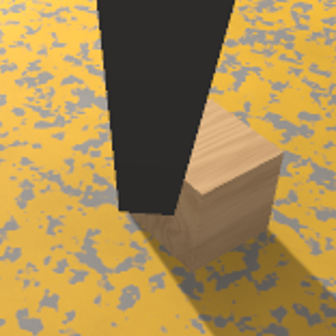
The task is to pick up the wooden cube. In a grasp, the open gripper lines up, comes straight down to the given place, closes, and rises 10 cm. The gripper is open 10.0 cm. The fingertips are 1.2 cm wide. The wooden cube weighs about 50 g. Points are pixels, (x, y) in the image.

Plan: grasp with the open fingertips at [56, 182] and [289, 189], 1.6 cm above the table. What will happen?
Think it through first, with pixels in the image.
Way in: clear.
The fingers overlap it by 2.7 cm from their tips.
Width at the pads: 5.8 cm
Once gripped, the pads press on it head-on.
Weight: about 50 g
Center of mass: [201, 183], 0.4 cm horizontally from the middle of where it's gripped
The pads can hold that.
Answer: It's held firmly, and lifts cleanly.
